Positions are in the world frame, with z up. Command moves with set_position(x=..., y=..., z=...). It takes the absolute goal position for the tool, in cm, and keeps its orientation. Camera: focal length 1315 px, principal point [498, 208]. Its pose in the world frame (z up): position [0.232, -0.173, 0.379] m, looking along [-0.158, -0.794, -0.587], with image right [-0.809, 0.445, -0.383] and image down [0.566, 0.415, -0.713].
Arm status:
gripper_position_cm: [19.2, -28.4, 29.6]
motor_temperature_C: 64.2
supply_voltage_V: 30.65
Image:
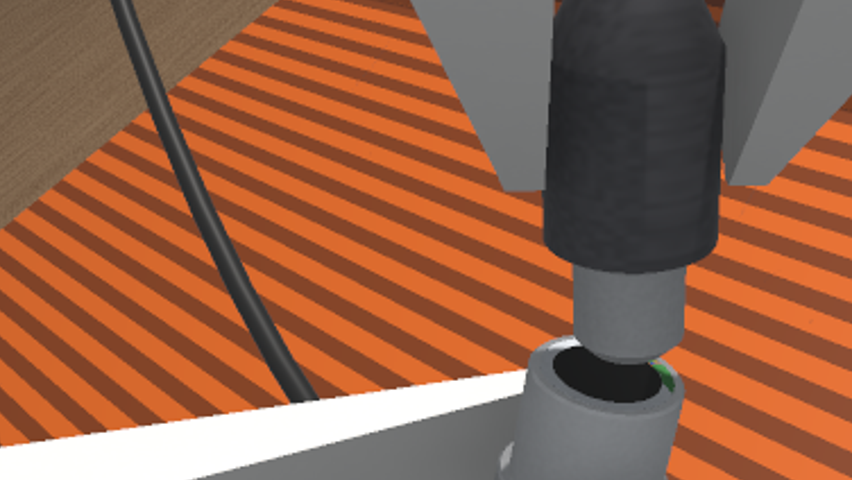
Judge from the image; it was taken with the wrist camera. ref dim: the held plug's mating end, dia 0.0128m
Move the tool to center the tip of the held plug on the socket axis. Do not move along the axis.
set_position(x=19.1, y=-28.8, z=29.5)
